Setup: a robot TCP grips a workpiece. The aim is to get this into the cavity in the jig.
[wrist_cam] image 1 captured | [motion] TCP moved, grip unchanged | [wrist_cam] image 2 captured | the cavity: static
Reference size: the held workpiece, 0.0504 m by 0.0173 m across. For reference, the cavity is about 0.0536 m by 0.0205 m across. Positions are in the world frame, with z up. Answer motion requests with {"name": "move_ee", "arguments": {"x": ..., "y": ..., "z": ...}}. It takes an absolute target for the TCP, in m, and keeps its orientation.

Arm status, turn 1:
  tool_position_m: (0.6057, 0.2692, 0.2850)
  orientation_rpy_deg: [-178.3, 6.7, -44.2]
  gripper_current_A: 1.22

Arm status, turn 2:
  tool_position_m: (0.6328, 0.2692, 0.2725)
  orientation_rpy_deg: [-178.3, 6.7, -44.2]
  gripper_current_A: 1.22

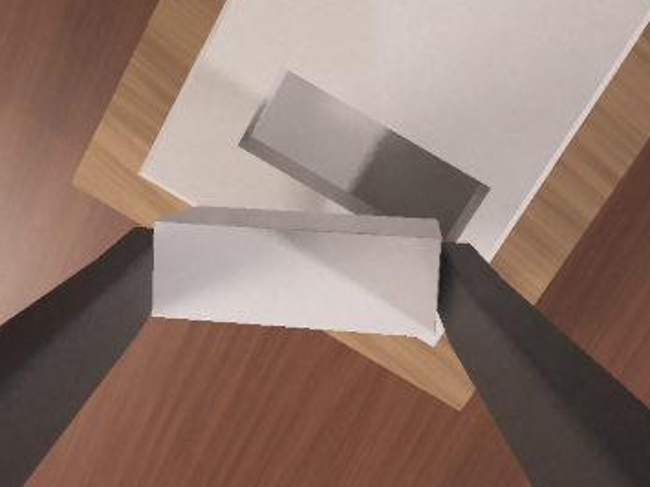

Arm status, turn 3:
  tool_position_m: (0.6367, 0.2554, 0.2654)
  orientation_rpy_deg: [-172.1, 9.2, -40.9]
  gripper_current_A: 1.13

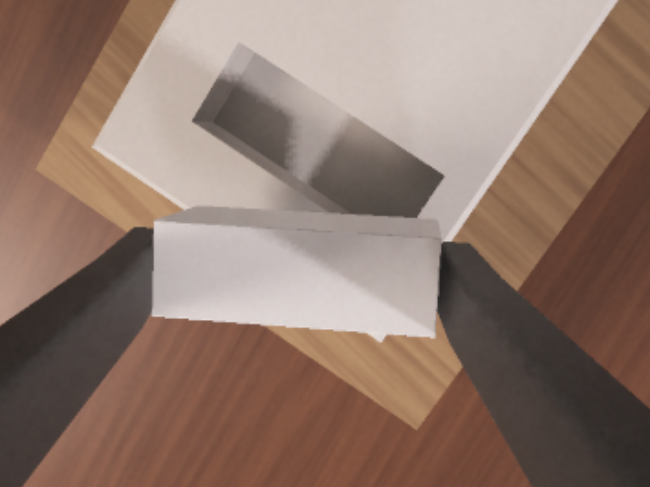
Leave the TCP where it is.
{"name": "move_ee", "arguments": {"x": 0.6367, "y": 0.2554, "z": 0.2654}}
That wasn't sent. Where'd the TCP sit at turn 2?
(0.6328, 0.2692, 0.2725)
